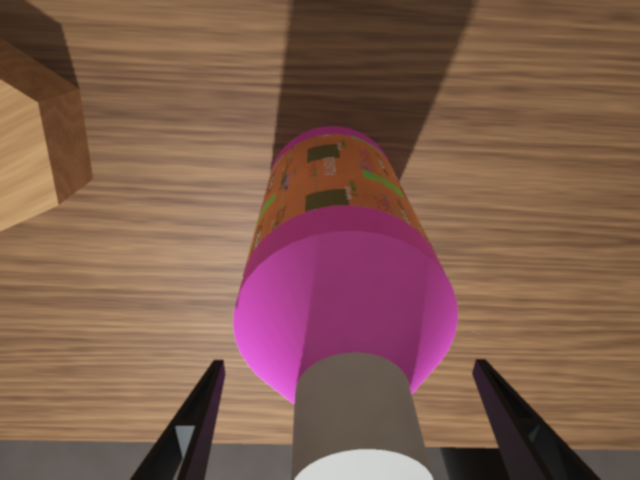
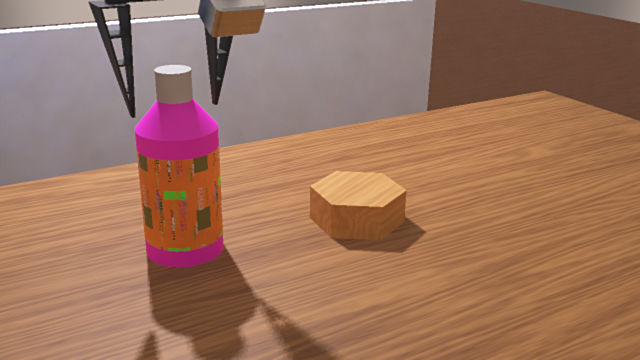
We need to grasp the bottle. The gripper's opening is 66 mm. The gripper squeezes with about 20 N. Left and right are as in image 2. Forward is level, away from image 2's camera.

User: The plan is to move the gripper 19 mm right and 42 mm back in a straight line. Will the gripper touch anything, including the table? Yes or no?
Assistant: No
